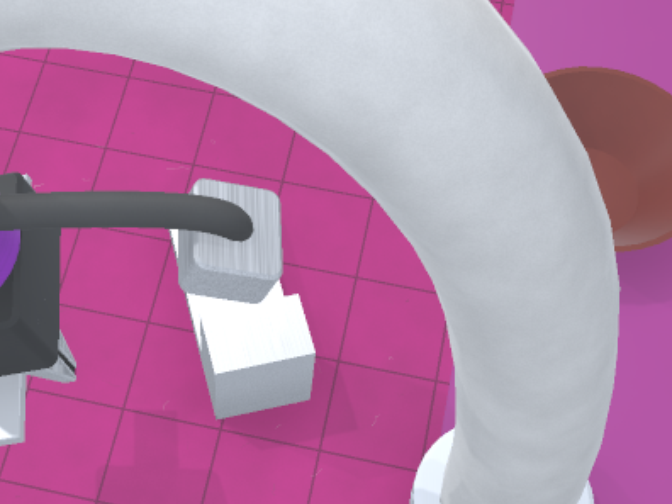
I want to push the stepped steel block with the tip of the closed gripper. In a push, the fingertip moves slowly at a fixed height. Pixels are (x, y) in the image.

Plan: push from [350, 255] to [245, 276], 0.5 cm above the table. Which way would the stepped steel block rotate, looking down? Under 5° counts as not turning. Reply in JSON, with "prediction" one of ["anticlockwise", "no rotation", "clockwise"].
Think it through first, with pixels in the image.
In the image, it goes mostly left.
The center of mass is at [246, 329]. Projected to the push's height, it's at [246, 343].
The push's line passes above the center of mass.
Pushing left, above the center of mass, turns it counterclockwise.
Answer: {"prediction": "anticlockwise"}
